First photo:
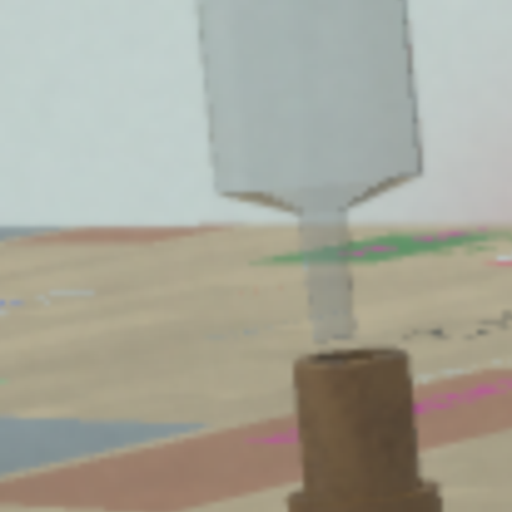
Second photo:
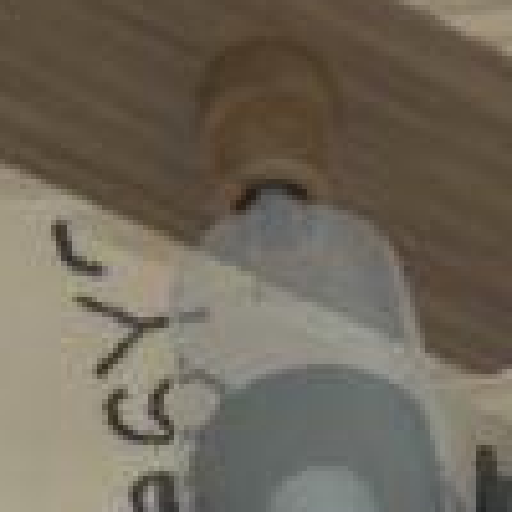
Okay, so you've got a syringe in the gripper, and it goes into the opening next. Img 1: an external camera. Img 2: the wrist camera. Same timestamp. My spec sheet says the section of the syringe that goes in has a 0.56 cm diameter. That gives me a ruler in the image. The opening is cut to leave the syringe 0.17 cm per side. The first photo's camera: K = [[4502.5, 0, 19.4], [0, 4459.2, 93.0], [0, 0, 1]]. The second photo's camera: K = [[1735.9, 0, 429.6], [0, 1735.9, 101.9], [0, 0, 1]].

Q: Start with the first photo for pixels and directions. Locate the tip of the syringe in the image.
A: (334, 339)
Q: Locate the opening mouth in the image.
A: (350, 355)
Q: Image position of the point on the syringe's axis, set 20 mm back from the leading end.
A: (316, 157)
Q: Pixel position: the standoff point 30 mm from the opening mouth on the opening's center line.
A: (324, 84)
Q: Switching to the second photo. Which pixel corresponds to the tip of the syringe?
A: (273, 209)
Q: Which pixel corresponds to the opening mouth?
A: (274, 215)
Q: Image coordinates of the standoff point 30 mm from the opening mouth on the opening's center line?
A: (282, 383)
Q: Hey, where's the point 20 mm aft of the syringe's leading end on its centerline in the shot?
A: (291, 322)
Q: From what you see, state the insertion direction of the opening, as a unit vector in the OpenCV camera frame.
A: [-0.11, -0.45, 0.89]
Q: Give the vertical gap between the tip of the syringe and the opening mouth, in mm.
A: 2
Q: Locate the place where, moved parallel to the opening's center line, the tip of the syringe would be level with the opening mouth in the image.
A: (273, 199)
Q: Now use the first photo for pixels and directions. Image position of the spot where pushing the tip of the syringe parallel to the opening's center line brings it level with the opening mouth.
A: (336, 358)
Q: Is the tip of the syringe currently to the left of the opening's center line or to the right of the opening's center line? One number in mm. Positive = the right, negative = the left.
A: -1
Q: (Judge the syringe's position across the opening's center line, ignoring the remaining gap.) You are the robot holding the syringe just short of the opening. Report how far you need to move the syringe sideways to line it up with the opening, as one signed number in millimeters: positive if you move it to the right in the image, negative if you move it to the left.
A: +1 mm
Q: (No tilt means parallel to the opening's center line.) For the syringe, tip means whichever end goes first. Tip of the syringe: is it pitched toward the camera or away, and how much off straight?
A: Toward, 4°
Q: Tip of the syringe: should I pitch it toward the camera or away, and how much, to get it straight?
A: Away, 4°
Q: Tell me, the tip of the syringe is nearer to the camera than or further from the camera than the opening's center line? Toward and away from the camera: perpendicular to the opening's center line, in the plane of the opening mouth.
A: nearer
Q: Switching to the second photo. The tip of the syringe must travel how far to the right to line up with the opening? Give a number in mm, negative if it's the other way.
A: 0
